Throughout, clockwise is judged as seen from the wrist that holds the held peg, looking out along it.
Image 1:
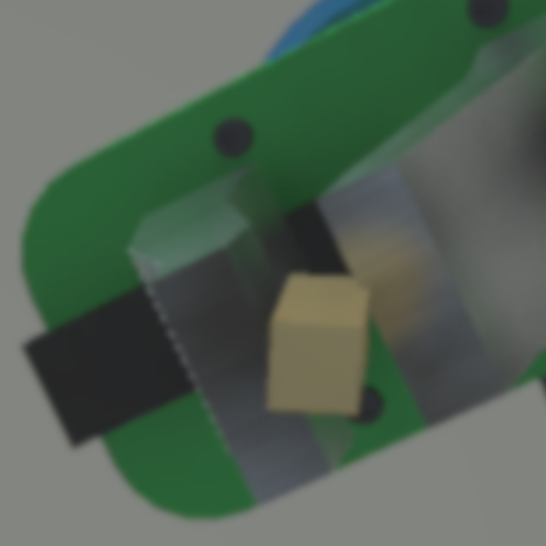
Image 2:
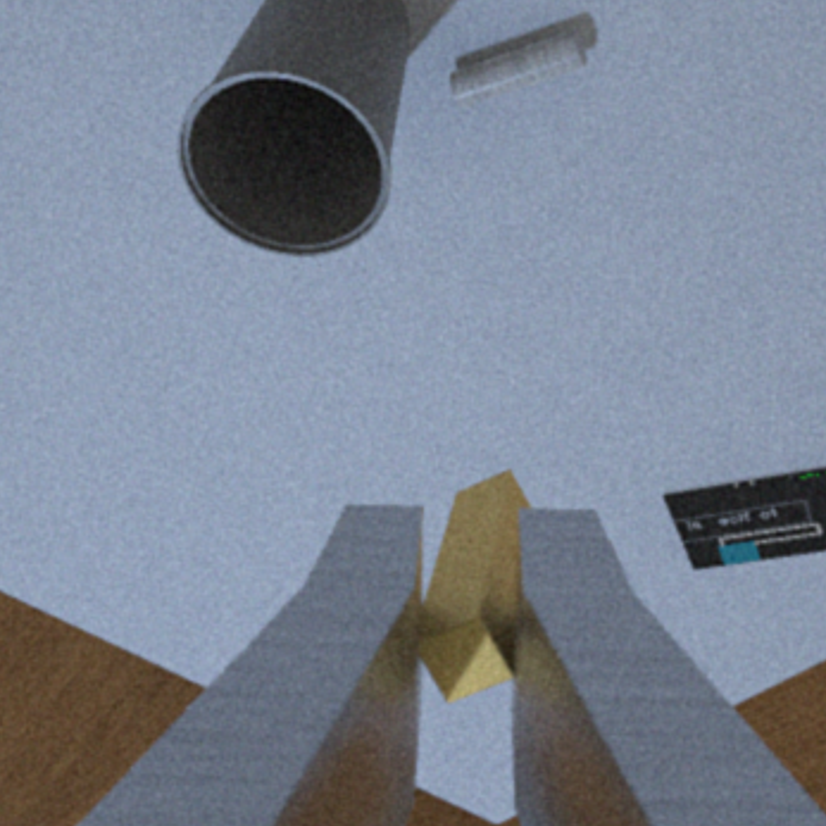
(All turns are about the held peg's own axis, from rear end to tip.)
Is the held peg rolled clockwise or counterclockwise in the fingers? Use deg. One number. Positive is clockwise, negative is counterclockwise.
-29.2
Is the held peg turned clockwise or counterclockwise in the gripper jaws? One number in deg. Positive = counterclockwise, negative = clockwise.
+29.2
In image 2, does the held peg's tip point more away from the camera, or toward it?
away
